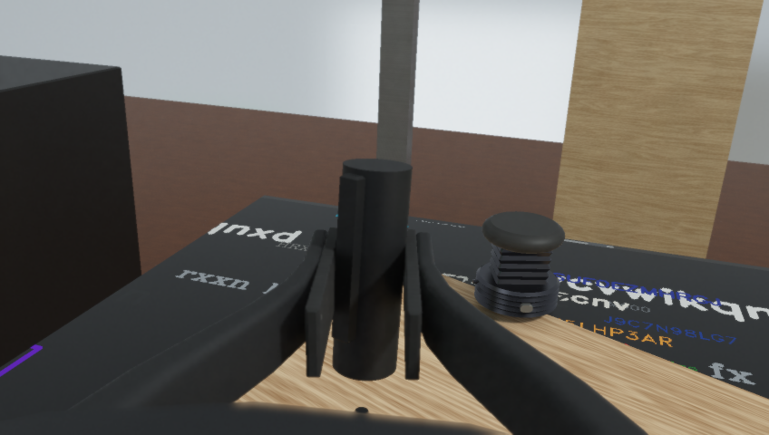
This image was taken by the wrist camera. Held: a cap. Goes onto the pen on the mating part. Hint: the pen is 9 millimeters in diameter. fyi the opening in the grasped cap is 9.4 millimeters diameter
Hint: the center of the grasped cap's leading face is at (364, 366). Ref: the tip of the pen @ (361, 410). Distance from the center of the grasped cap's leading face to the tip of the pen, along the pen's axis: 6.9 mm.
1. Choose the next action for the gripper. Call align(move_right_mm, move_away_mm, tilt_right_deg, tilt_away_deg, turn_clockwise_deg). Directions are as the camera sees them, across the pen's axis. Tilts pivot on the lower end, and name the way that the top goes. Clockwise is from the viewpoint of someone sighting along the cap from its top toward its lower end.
align(-0.2, -5.3, -2, -6, 0)
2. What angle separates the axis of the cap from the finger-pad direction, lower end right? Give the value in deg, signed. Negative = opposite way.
-2.8
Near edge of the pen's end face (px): (361, 415)
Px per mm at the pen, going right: 5.1
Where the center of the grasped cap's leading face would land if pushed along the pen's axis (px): (363, 394)
